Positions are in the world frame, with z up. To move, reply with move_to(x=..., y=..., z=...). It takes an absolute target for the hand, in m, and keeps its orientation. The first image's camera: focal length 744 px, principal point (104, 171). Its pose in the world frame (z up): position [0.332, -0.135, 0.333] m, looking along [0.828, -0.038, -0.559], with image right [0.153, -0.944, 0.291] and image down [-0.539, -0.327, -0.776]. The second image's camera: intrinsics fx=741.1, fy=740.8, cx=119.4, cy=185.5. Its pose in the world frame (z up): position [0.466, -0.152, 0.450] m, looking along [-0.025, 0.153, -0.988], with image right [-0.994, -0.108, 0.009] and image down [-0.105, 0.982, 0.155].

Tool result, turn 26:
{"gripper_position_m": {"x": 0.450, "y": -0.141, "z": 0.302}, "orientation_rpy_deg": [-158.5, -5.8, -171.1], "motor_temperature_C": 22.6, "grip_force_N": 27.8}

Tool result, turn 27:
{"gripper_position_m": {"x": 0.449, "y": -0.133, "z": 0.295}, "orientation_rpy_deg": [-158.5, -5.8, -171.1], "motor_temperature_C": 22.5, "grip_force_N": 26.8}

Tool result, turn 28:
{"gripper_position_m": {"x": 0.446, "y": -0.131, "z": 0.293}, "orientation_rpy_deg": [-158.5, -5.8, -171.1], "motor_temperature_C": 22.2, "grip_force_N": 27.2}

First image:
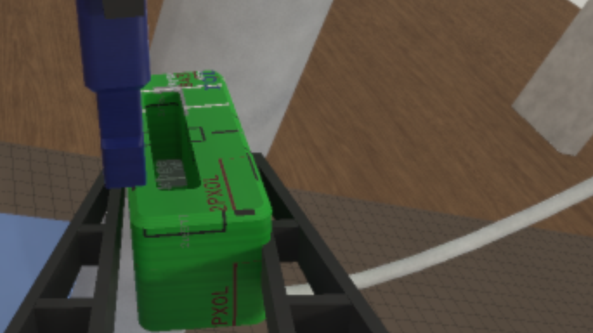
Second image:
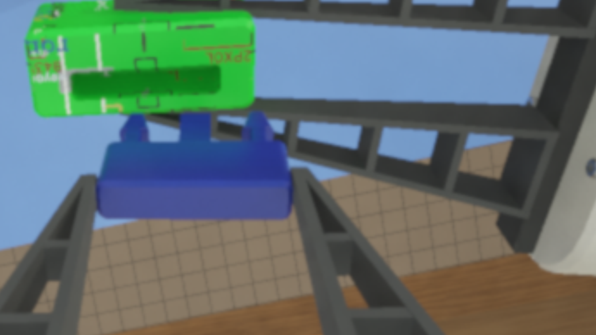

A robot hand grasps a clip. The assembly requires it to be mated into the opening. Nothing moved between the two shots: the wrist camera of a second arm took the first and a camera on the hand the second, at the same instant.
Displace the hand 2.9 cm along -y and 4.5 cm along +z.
move_to(x=0.446, y=-0.160, z=0.338)
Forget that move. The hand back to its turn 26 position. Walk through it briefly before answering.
Now at {"x": 0.446, "y": -0.131, "z": 0.293}
Move by {"x": 0.004, "y": -0.010, "z": 0.009}
x: 0.446 + 0.004 = 0.450
y: -0.131 - 0.010 = -0.141
z: 0.293 + 0.009 = 0.302
Answer: move_to(x=0.450, y=-0.141, z=0.302)
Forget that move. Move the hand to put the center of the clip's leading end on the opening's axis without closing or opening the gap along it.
move_to(x=0.460, y=-0.137, z=0.296)
